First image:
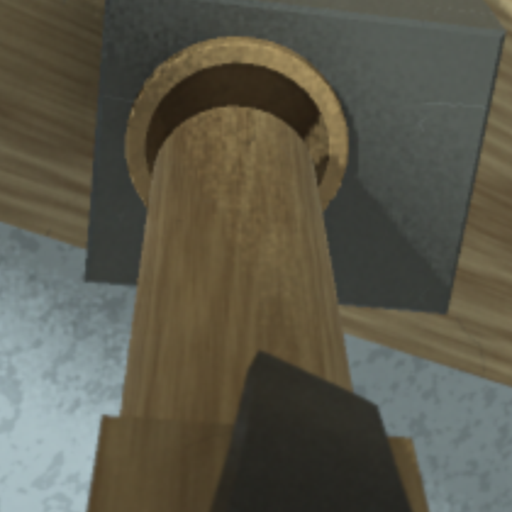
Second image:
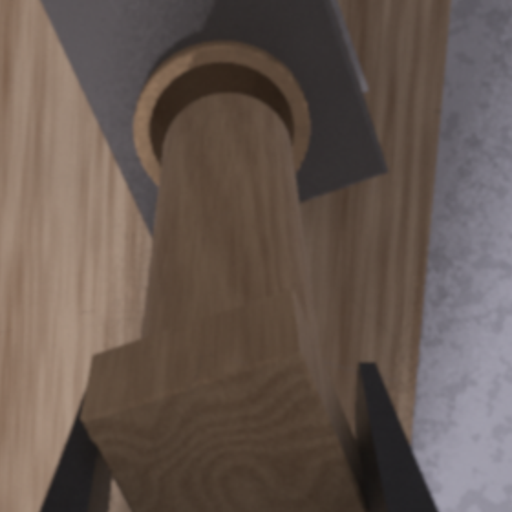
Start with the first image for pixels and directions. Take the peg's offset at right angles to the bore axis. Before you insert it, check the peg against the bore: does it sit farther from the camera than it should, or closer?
Farther
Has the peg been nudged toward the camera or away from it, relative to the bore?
Away from it
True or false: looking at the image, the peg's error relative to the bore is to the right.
False
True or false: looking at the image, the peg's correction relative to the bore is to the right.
True
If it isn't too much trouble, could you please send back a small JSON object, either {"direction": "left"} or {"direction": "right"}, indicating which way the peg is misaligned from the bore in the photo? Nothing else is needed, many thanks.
{"direction": "left"}
